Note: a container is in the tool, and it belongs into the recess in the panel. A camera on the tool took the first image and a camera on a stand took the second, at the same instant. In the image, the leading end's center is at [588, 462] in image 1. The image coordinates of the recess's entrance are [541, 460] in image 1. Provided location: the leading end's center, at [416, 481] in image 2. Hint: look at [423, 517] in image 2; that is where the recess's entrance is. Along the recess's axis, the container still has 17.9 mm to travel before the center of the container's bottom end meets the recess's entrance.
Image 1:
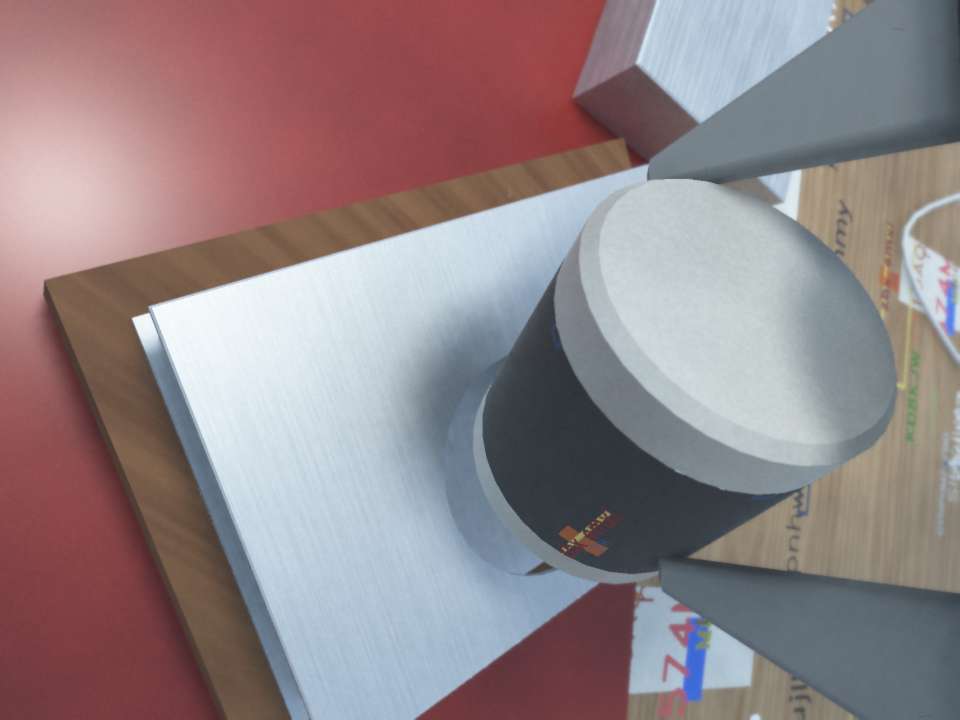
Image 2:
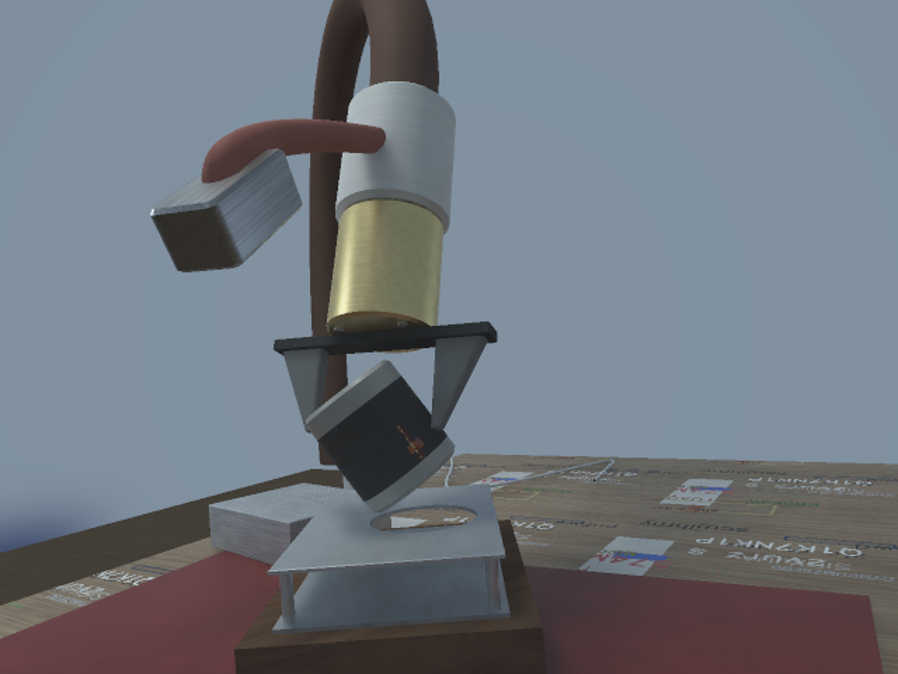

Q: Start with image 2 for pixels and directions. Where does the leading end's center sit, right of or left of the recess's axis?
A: left
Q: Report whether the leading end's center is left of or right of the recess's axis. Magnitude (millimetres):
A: left, 2.3 mm
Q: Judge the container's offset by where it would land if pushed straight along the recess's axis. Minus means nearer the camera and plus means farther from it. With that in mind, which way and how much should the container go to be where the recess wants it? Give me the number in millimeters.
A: +1.3 mm
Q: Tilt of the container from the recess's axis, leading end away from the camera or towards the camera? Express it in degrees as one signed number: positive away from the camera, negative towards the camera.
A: -2
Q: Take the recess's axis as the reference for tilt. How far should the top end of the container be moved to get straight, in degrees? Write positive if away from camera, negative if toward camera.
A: -2°
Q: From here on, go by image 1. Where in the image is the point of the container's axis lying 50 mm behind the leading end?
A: [730, 315]
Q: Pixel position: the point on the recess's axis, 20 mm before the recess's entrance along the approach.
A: [602, 469]
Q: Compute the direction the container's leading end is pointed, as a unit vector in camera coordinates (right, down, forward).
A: [-0.29, 0.54, 0.79]
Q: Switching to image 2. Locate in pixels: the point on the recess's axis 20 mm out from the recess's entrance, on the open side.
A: [420, 475]
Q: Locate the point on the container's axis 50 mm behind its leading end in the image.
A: [351, 397]
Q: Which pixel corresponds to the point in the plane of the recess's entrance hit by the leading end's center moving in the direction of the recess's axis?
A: [418, 518]
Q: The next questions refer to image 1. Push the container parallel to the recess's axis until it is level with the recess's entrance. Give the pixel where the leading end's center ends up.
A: [533, 454]
